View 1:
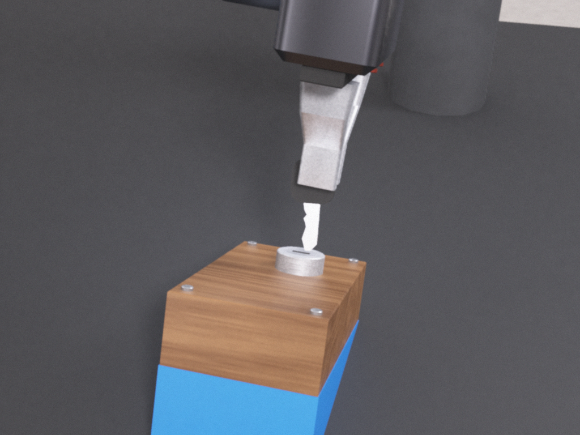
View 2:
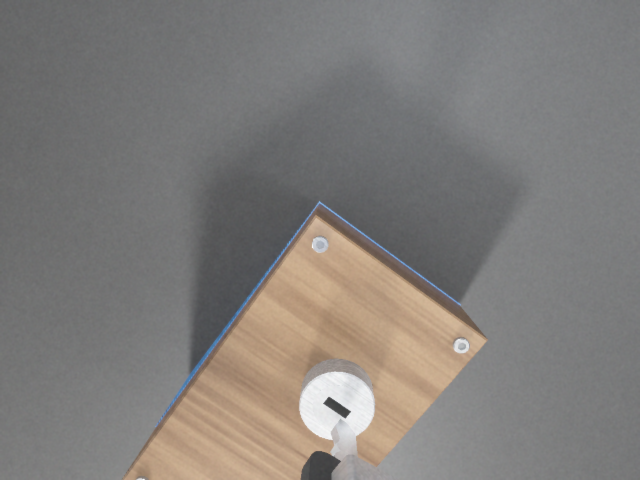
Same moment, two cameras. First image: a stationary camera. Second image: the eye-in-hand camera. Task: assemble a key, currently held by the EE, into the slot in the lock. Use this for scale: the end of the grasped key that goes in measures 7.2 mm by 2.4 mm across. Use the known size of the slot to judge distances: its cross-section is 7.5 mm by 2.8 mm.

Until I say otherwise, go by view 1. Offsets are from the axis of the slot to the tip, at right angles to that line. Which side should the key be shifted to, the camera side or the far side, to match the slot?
The far side, 2.9 mm.
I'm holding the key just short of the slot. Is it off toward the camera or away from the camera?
It's off toward the camera.
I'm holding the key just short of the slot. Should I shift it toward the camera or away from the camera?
I should shift it away from the camera.
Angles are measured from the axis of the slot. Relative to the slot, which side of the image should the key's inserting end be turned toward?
Left
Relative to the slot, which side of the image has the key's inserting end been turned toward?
Right
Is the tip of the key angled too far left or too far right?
Too far right
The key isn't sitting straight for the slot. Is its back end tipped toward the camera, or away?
Away
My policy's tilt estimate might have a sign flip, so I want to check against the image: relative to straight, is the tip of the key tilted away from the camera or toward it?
The tip is tilted toward the camera.
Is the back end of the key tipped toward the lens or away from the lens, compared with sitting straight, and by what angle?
Away from the lens, 6°
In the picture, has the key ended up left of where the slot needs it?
No
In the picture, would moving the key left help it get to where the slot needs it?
Yes
